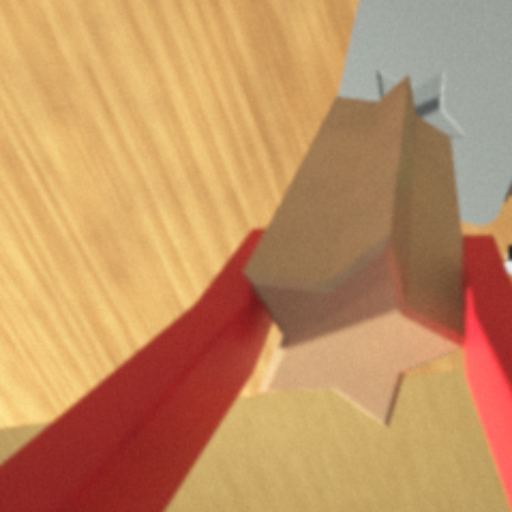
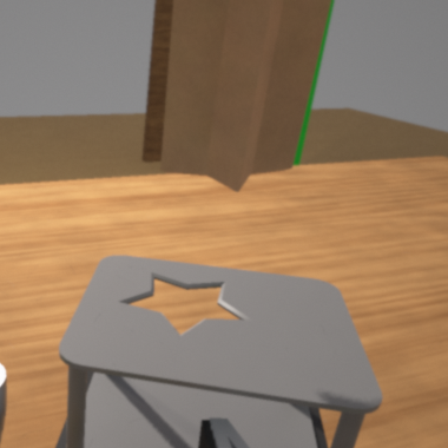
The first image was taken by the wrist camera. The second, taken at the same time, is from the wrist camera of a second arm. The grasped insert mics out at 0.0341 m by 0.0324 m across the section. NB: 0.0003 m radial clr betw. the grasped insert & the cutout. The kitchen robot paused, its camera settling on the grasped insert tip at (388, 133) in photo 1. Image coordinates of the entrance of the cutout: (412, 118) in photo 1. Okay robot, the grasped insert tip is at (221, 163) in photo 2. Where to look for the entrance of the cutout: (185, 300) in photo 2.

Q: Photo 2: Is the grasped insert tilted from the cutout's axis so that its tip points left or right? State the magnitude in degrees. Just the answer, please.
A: 0°

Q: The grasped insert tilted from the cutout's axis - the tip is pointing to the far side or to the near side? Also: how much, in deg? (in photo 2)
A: 10° to the far side

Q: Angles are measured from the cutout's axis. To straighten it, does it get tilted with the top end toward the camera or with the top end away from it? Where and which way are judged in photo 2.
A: Top away

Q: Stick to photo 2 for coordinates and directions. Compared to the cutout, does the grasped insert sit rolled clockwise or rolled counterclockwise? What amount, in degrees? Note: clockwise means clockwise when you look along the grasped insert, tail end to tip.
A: 14° counterclockwise

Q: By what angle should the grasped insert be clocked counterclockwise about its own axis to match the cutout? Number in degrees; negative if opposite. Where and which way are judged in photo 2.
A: -14
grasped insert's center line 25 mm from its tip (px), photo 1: (383, 162)
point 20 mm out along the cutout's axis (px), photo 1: (400, 131)
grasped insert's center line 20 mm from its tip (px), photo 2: (232, 87)
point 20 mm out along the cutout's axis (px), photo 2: (193, 239)
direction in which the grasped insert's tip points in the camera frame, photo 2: [0.00, 0.80, 0.60]
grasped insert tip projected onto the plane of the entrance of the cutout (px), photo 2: (200, 302)
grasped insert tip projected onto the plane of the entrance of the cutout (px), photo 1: (415, 105)

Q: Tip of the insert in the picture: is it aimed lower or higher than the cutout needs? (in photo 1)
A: higher

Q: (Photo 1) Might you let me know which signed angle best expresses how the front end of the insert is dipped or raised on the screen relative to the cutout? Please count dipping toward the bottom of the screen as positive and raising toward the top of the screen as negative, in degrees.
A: -3°
